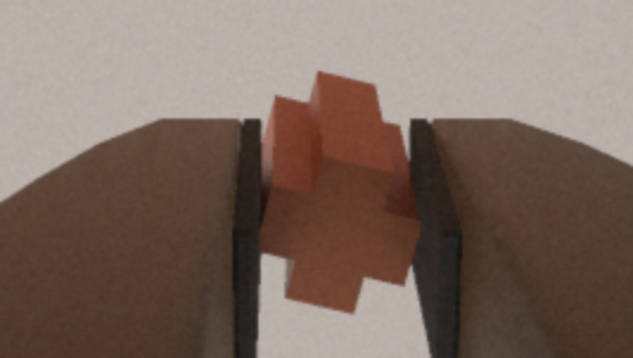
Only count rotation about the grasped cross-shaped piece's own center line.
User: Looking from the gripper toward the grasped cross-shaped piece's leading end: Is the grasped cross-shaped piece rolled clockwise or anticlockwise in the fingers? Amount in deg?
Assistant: 14° clockwise
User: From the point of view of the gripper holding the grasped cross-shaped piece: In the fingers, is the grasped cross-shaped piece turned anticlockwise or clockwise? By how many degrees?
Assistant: 14° clockwise
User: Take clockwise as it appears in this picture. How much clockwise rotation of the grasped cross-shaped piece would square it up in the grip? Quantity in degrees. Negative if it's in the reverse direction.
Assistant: -14
